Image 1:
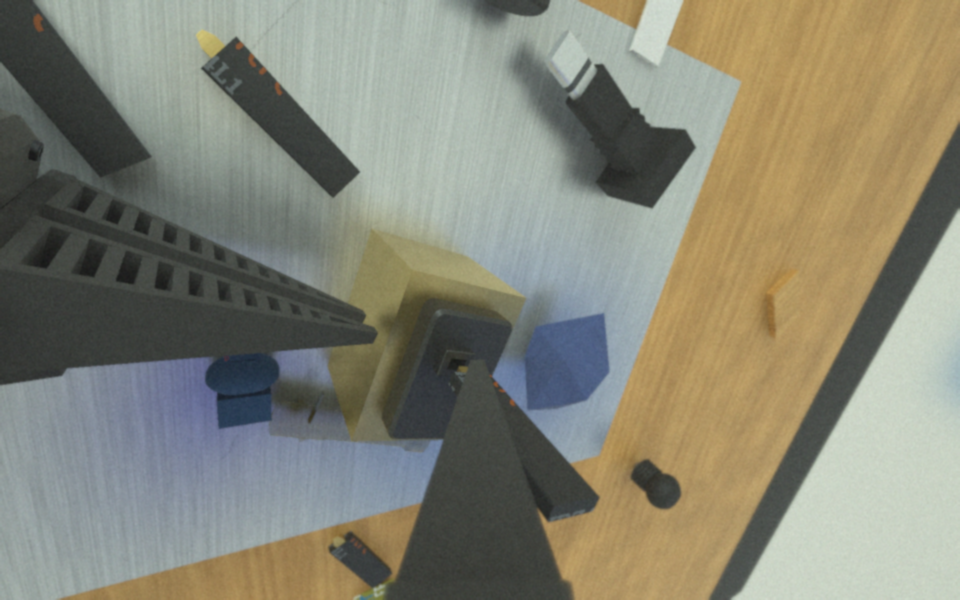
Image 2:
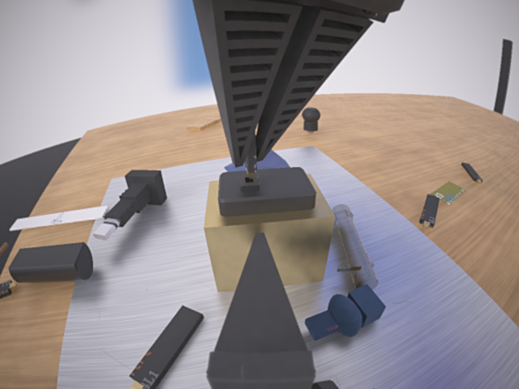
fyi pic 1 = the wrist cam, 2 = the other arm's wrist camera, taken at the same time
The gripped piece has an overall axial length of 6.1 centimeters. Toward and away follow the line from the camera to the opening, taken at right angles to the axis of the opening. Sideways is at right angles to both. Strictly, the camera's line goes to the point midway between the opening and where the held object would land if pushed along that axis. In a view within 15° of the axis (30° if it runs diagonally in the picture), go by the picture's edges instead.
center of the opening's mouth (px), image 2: [249, 179]
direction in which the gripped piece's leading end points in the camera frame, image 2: [0.03, 0.85, 0.52]
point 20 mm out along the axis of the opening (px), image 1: [484, 398]
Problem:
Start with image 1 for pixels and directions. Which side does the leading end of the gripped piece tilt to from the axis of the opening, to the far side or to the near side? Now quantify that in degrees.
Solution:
0°
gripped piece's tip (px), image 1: [461, 368]
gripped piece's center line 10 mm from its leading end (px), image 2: [250, 160]
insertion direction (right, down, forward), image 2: [0.03, 0.85, 0.52]
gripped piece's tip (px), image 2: [250, 177]
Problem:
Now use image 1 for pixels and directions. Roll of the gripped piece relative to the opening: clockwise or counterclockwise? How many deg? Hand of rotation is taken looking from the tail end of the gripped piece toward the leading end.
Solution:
5° counterclockwise
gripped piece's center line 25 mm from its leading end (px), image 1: [496, 412]
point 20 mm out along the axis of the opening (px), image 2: [247, 145]
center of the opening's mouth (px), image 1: [456, 364]
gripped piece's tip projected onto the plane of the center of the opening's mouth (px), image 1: [460, 368]
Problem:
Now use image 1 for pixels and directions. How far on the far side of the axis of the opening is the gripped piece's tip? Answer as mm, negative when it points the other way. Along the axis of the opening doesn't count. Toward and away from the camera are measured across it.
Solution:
2.4
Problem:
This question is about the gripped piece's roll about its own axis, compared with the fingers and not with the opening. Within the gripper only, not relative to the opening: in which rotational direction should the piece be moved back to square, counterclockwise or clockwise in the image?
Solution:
Counterclockwise
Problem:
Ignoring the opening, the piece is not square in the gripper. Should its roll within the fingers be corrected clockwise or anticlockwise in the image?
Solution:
Anticlockwise
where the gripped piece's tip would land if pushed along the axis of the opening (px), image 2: [250, 177]
